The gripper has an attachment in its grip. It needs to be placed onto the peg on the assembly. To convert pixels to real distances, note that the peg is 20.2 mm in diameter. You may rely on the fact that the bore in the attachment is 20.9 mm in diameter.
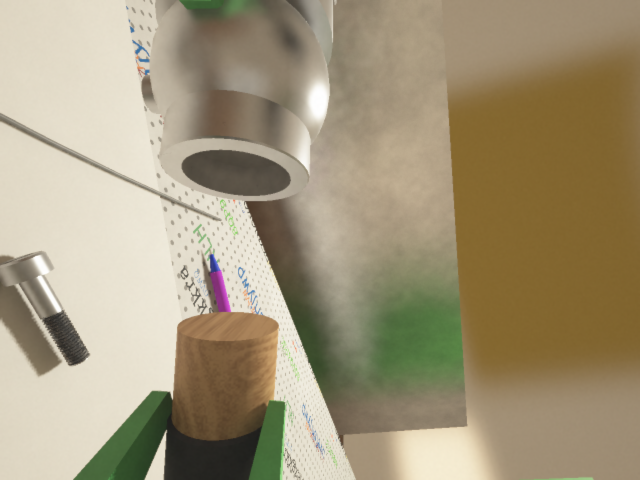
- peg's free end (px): (230,324)
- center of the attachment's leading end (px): (238,176)
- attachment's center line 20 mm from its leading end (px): (245,89)
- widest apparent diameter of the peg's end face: 102 px
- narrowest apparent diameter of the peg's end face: 29 px
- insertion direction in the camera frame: [-0.07, 1.00, 0.02]
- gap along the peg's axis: 30.3 mm
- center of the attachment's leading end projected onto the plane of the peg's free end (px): (228,327)
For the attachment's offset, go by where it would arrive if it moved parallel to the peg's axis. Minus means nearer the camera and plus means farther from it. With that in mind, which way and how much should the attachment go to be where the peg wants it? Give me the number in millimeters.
+2.3 mm
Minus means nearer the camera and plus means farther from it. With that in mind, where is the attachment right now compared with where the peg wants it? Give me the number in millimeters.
-2.3 mm
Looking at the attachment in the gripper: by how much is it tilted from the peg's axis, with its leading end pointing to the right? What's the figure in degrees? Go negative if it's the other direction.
-0.9
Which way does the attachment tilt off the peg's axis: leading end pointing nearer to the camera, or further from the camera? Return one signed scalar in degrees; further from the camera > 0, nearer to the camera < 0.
-13.8
